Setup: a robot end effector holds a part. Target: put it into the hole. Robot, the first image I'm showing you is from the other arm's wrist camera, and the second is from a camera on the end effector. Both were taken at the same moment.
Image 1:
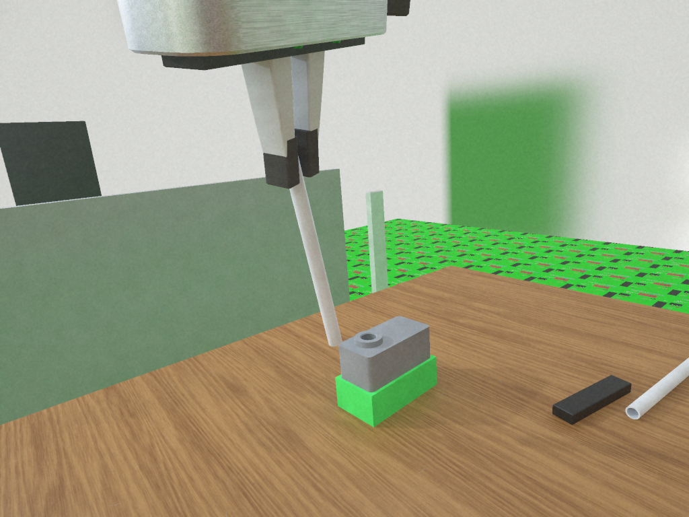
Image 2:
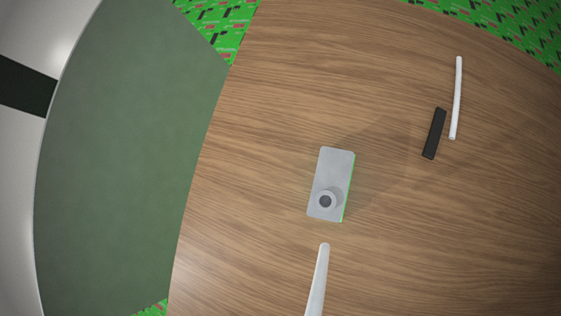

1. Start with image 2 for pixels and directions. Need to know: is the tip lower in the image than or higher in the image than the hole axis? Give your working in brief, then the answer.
Tip at (324, 246), hole at (325, 201)
Gap along the axis ≈ 14.2 mm
Pushed straight in, it lands at (325, 243)
Its miss has a component of 42.7 px toward the bottom of the picture
Scale that way ≈ 0.97 px/mm
Offset = 42.7 / 0.97 = 44.0 mm
=> Lower
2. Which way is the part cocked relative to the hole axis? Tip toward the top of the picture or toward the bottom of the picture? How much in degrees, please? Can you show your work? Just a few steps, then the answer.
Tip at (324, 246)
50 mm back along its center line: (320, 274)
If it were straight, that would be at (320, 262)
The difference has a component of 12.5 px toward the bottom of the picture
At about 1.22 px/mm, that's 12.5 / 1.22 = 10.2 mm
Its rear end leans asin(10.2 / 50) = 12° that way, so its tip points toward the top of the picture
=> Up, 12 degrees
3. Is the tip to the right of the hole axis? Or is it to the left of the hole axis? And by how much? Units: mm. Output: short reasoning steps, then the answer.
Tip at (324, 246), hole at (325, 201)
Gap along the axis ≈ 14.2 mm
Pushed straight in, it lands at (325, 243)
Its miss has a component of 0.4 px to the right
Scale that way ≈ 0.98 px/mm
Offset = 0.4 / 0.98 = 0.4 mm
=> Right, 0.4 mm
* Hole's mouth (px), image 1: (368, 336)
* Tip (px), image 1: (335, 342)
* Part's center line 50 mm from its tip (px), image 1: (320, 281)
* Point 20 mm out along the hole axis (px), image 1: (366, 313)
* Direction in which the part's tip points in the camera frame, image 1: [0.19, 0.89, 0.41]
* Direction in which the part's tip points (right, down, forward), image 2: [0.24, -0.05, 0.97]
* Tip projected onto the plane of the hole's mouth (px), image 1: (337, 360)
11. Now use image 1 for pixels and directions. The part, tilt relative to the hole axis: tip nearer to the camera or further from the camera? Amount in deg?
Further, 10 degrees
